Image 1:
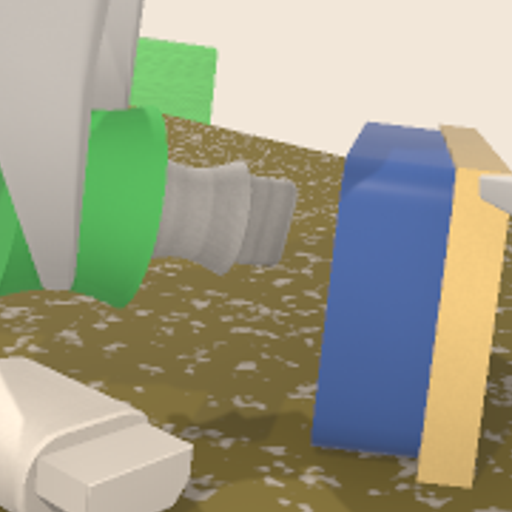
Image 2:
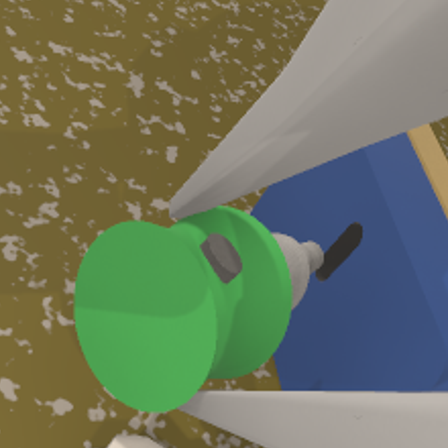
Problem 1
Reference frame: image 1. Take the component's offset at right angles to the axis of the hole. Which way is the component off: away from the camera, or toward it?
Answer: toward
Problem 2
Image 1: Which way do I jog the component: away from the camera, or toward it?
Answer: away
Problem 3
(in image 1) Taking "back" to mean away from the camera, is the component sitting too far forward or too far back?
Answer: too far forward
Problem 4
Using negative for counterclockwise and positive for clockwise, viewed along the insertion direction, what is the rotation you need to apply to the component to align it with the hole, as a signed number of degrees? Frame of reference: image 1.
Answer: -5°
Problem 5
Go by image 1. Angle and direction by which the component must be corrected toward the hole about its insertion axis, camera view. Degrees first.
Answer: 5° counterclockwise
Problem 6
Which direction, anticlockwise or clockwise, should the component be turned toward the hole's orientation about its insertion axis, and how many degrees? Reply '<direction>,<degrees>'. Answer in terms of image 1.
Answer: anticlockwise,5
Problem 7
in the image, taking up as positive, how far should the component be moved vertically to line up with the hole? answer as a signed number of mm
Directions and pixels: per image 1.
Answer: +3.6 mm
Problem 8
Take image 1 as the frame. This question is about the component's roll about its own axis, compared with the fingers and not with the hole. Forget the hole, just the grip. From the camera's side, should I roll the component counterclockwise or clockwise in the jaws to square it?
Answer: clockwise
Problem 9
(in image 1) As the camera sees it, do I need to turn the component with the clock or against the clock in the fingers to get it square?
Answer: with
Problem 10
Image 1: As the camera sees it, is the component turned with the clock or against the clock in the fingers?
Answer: against
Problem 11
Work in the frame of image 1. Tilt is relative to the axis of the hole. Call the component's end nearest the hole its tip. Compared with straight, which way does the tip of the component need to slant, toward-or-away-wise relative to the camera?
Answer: Toward the camera
